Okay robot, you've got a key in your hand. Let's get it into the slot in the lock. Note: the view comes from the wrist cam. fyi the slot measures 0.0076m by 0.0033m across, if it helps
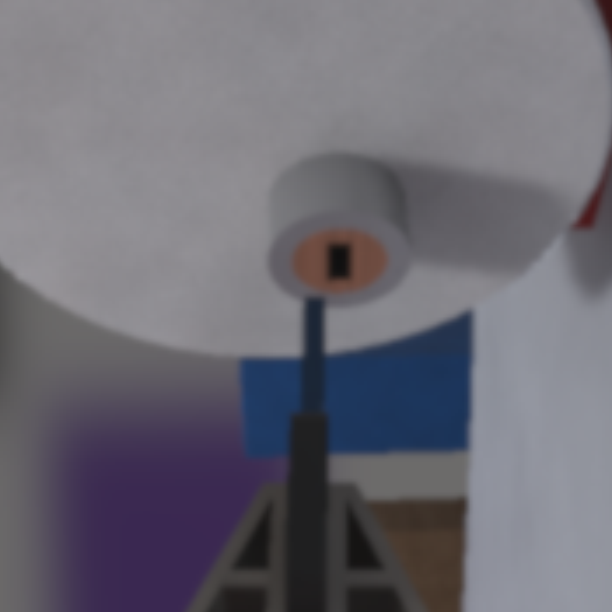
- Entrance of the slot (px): [339, 261]
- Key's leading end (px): [315, 302]
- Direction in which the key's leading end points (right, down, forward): [0.00, -0.80, 0.60]
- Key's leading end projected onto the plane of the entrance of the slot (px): [313, 246]
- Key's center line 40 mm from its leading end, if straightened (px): [325, 588]
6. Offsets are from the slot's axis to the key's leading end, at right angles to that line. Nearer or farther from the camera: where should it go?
farther
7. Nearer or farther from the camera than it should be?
nearer
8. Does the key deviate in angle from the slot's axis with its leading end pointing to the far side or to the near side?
Far side
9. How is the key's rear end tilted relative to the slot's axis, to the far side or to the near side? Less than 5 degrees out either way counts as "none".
Near side
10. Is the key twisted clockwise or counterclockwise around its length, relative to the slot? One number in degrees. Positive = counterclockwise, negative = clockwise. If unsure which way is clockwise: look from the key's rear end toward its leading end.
0
